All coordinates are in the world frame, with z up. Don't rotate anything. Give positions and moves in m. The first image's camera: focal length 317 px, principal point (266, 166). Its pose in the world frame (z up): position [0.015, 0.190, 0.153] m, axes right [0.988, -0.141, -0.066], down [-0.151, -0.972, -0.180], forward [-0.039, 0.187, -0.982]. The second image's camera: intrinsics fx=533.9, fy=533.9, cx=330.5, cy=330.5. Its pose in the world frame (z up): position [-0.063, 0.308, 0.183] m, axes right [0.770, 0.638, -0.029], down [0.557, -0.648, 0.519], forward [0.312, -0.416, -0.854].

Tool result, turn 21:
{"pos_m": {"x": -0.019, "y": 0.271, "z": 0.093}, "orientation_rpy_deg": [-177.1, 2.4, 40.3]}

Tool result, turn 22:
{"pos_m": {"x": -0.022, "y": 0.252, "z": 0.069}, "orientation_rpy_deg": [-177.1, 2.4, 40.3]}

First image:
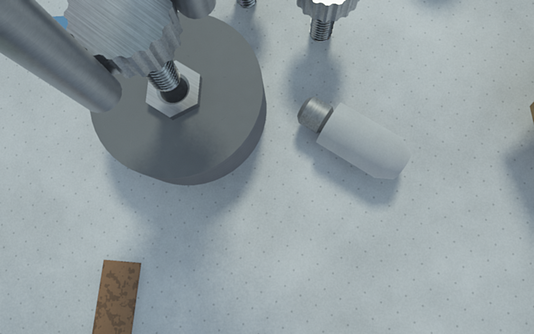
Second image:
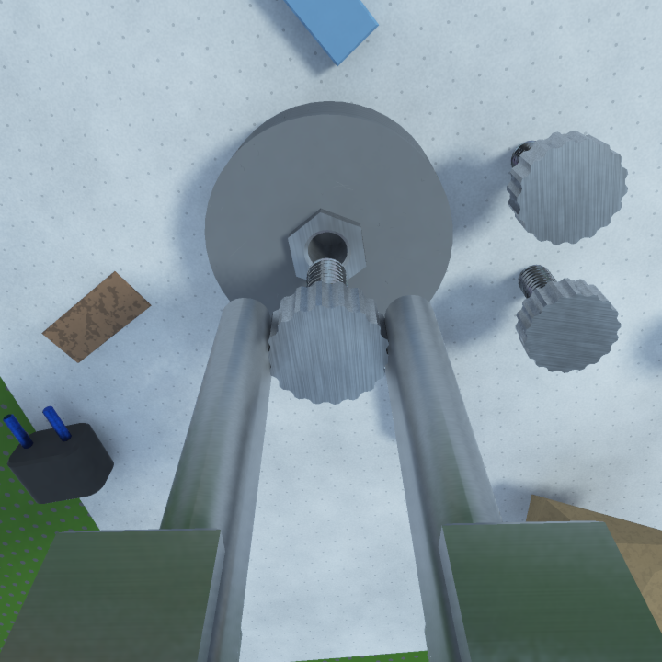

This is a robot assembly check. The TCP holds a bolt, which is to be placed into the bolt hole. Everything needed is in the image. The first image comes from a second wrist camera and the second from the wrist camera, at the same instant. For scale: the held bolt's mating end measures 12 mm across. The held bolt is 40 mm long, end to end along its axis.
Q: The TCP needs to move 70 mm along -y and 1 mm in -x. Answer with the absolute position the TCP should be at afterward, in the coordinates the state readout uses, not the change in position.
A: {"x": -0.023, "y": 0.182, "z": 0.069}
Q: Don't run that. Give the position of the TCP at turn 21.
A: {"x": -0.019, "y": 0.271, "z": 0.093}
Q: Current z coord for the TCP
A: 0.069
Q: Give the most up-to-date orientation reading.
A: [-177.1, 2.4, 40.3]
